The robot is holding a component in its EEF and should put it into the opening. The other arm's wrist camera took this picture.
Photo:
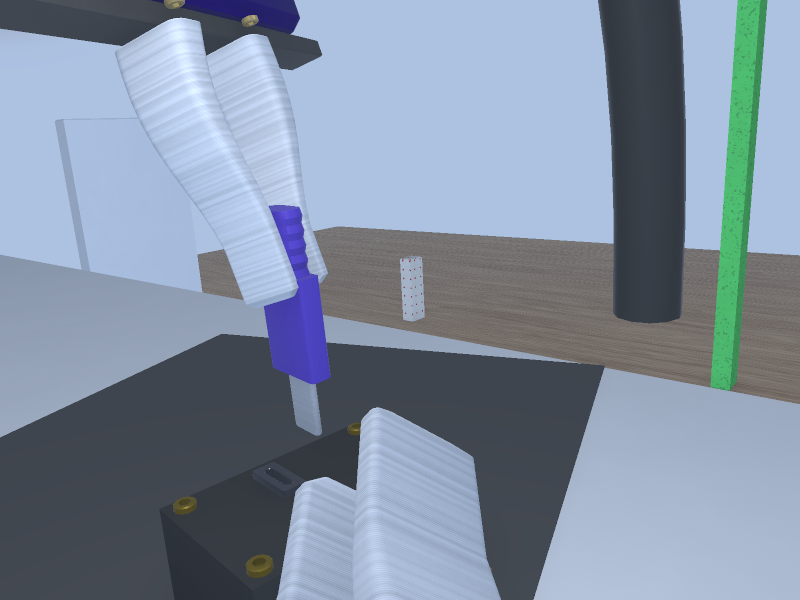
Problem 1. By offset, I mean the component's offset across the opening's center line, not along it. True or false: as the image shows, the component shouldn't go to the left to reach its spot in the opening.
False

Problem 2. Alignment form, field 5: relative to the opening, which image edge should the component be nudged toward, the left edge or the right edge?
Left edge

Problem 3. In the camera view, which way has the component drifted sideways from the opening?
To the right

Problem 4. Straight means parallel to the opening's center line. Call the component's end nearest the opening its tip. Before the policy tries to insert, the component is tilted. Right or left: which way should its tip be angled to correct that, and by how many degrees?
Left, 2.2 degrees

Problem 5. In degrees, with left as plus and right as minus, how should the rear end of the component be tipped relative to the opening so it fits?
-2.2°

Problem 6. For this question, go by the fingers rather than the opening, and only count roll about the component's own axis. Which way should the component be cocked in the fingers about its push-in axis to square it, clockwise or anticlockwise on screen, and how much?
anticlockwise, 27.3°

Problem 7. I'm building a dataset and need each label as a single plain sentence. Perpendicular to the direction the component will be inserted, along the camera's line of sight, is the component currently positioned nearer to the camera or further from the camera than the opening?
It is positioned further from the camera.

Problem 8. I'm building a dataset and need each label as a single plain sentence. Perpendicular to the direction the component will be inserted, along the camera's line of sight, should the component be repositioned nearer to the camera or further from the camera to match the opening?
It should be repositioned nearer to the camera.

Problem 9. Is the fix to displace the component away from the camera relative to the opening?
No

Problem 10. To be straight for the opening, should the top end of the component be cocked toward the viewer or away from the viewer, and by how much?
Away from the viewer, 2.3°
